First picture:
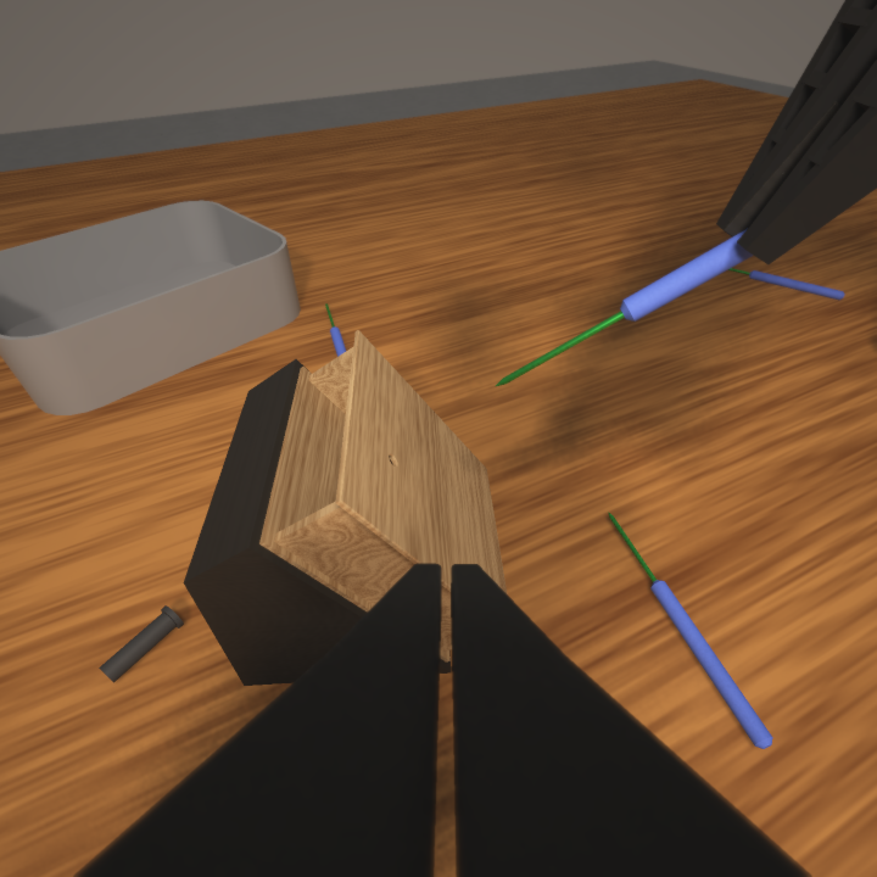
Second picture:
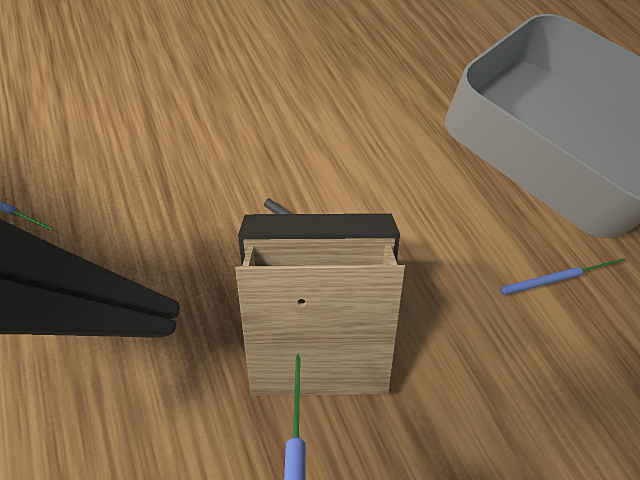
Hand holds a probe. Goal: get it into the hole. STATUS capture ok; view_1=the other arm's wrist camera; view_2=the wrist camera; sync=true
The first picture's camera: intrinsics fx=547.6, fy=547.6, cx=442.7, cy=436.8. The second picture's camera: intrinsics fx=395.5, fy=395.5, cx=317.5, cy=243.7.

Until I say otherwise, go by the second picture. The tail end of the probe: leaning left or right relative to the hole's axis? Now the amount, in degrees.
0°
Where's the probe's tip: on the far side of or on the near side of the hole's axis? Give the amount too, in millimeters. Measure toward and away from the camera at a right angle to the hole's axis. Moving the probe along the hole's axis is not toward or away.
near side, 6.1 mm
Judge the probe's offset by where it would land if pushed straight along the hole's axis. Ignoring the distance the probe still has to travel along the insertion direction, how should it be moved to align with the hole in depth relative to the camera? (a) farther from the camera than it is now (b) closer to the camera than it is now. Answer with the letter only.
a
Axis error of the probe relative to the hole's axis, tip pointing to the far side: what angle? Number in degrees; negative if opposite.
0
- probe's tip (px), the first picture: [495, 386]
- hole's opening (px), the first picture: [393, 460]
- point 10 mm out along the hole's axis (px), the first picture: [419, 446]
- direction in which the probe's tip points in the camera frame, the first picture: [-0.83, 0.45, 0.34]
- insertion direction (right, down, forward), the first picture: [-0.83, 0.45, 0.34]
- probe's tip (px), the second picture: [298, 352]
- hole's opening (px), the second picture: [301, 302]
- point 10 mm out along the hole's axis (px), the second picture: [301, 315]
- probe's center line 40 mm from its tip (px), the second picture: [295, 445]
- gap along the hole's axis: 40.6 mm
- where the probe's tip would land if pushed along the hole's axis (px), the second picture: [300, 292]
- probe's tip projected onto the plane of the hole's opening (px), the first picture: [380, 450]
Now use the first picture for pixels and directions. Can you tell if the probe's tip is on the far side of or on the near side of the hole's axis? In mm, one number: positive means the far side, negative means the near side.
-4.1
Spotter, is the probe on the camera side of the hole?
Yes
